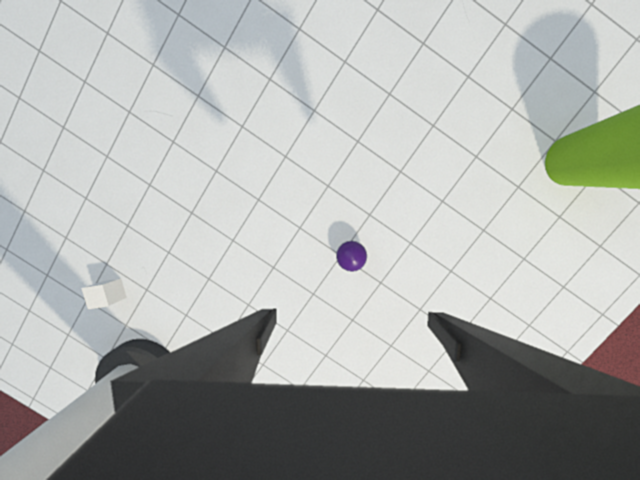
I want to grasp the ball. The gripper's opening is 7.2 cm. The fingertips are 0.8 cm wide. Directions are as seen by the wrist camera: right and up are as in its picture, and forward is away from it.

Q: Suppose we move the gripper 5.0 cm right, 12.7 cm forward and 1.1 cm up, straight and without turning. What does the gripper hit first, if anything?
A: The ball
